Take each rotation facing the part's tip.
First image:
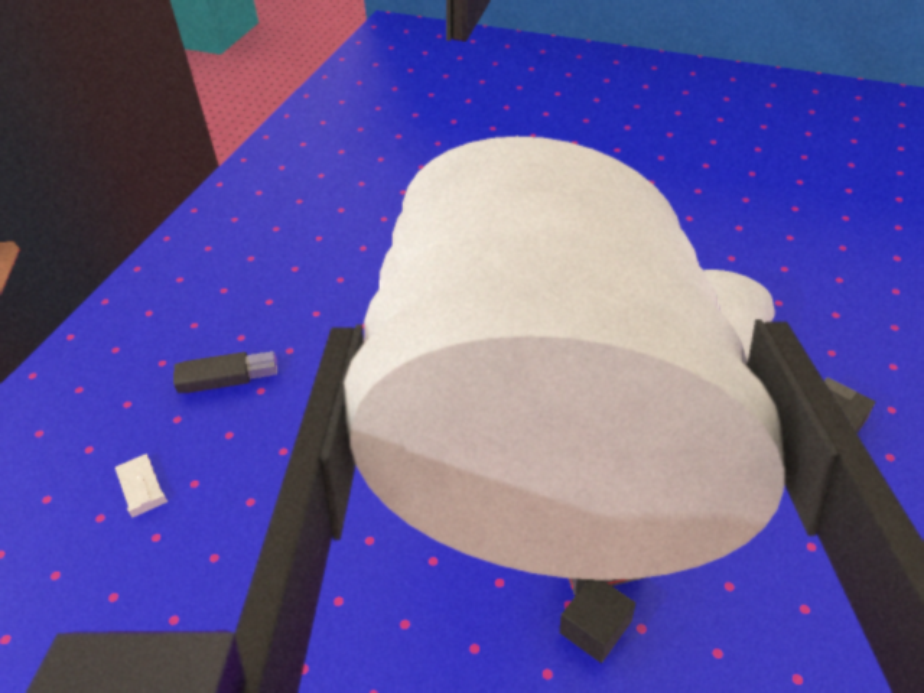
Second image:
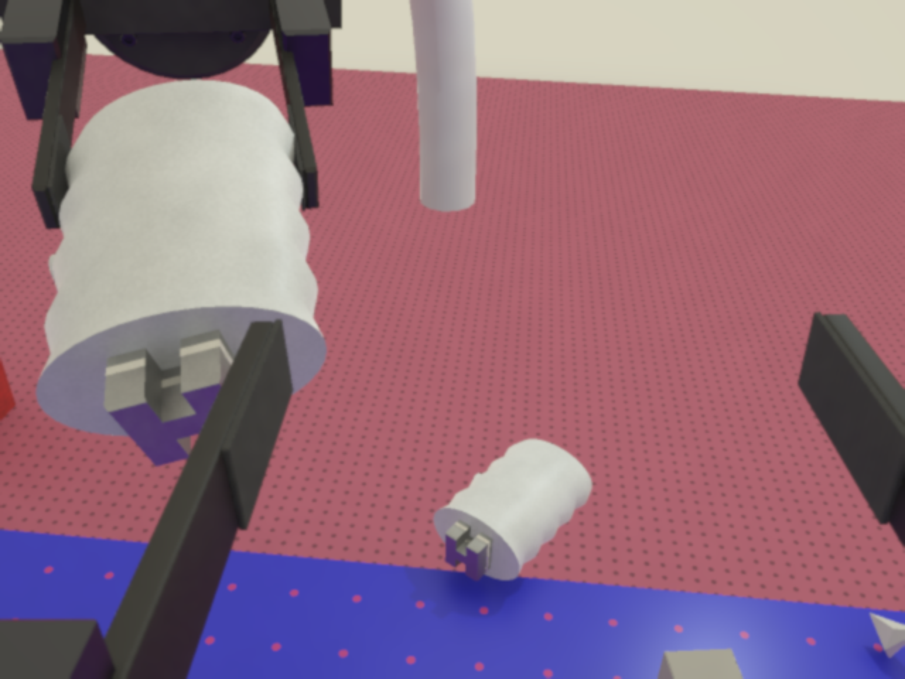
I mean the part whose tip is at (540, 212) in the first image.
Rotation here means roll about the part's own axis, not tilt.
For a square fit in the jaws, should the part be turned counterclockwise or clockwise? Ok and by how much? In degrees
Clockwise, 14°

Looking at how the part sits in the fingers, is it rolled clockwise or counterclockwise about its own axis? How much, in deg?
Counterclockwise, 14°
